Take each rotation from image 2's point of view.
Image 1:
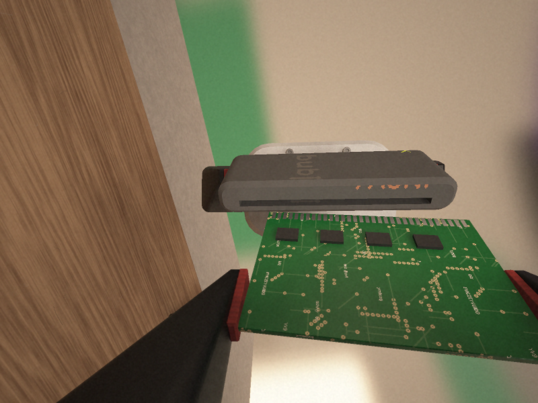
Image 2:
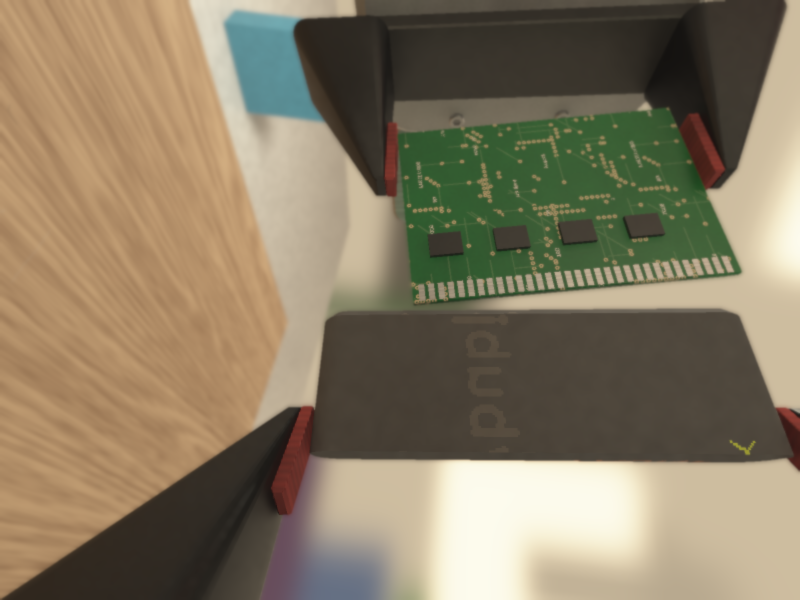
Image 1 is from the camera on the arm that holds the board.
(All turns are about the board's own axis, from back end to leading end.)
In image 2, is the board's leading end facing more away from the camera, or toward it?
toward
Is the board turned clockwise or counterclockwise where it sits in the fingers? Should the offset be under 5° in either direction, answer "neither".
neither
